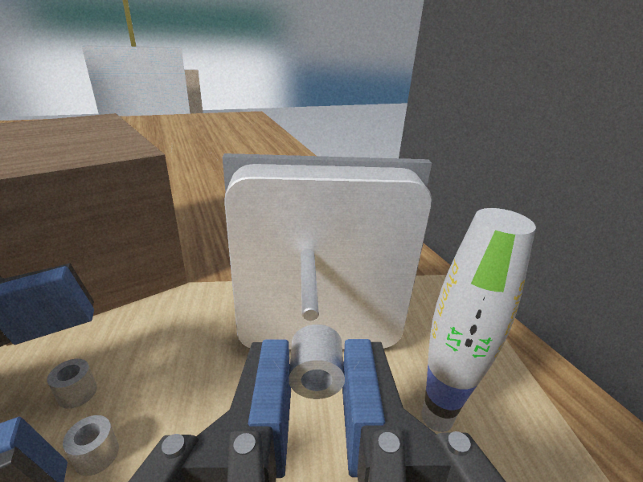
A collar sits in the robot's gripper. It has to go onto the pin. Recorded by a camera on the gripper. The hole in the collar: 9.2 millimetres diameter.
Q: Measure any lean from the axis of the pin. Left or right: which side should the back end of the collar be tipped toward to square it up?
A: Right

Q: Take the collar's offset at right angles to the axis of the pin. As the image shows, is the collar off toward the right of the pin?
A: Yes

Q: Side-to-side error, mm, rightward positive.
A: 1.6 mm

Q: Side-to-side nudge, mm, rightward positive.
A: -1.6 mm

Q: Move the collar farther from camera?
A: Yes

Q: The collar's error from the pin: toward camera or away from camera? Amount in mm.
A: Toward camera, 0.9 mm.

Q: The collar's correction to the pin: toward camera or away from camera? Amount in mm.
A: Away from camera, 0.9 mm.
